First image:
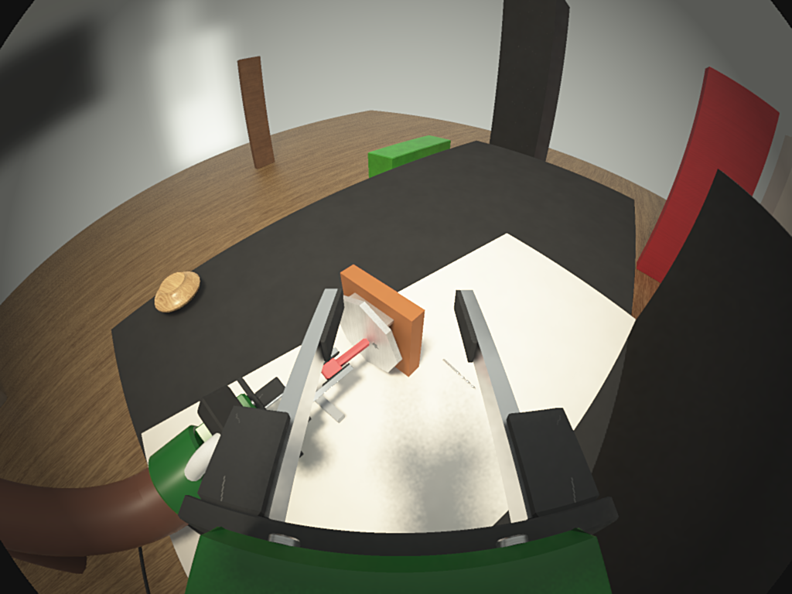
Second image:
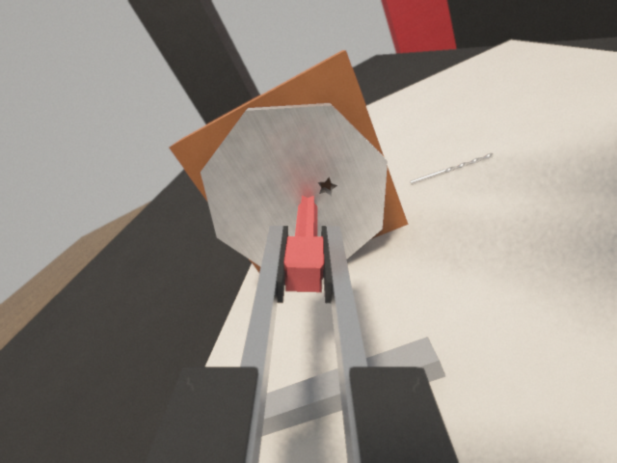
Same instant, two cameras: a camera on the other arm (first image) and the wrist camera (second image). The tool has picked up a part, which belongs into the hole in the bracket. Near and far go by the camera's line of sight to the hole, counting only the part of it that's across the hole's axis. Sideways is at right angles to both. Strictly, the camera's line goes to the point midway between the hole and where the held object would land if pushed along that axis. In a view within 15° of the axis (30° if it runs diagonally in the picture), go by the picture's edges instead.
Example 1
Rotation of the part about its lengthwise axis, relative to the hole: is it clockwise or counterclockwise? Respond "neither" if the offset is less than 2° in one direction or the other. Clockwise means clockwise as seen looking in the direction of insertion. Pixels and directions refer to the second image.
clockwise
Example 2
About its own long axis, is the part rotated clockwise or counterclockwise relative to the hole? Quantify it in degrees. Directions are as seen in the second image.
26° clockwise
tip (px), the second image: (307, 203)
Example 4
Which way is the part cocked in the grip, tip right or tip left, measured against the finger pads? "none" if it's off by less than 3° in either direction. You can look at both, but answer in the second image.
none
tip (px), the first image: (366, 341)
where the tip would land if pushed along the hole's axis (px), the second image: (307, 202)
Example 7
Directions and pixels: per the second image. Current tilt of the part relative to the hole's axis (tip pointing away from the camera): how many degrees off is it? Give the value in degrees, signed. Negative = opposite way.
-1
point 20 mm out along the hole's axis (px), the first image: (360, 358)
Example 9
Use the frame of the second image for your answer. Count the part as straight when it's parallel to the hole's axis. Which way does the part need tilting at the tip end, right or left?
Left
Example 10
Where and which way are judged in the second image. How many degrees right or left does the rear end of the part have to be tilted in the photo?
2° right.
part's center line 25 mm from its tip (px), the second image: (306, 230)
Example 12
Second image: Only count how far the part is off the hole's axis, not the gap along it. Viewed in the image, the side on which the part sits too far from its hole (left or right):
Left
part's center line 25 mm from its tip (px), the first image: (347, 356)
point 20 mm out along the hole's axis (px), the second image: (329, 205)
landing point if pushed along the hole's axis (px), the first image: (367, 341)
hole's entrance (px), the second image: (327, 187)
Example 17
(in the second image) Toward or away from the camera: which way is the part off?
Away from the camera
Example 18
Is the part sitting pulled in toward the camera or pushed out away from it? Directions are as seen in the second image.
Pushed out away from the camera, 7.3 mm.
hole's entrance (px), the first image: (375, 345)
